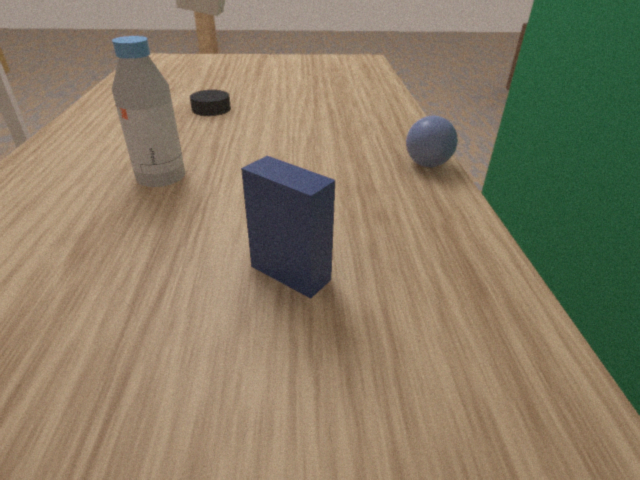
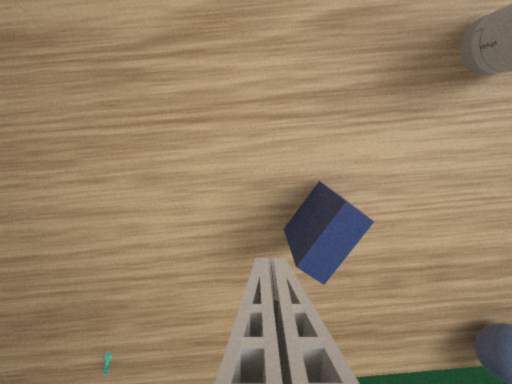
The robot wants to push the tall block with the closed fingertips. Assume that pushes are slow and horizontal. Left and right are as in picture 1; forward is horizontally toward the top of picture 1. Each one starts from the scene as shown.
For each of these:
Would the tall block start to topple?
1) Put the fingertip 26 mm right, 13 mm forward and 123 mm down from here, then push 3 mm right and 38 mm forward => Yes
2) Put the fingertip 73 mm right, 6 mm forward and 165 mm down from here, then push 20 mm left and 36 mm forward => No
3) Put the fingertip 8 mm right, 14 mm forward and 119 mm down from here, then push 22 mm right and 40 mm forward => Yes
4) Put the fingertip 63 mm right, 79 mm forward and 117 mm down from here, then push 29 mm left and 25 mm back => Yes
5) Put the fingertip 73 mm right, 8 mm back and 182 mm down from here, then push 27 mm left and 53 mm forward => No
